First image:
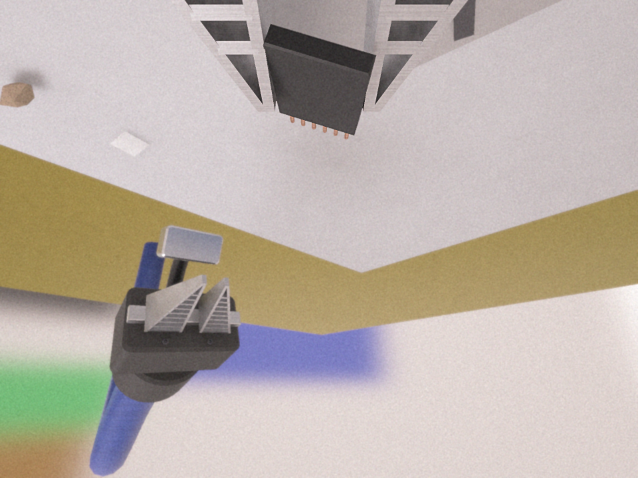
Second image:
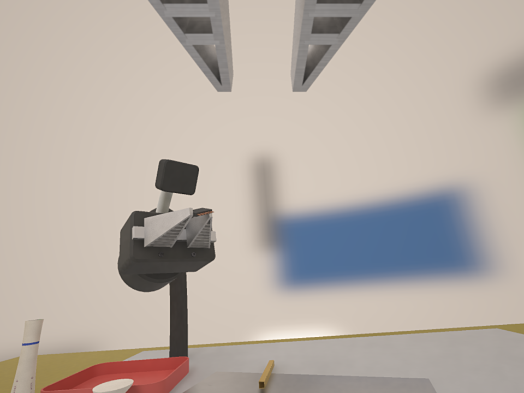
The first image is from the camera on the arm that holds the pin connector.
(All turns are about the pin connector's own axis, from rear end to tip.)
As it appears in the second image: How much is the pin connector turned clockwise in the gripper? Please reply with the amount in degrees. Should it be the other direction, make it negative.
-18

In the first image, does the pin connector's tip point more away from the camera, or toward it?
away
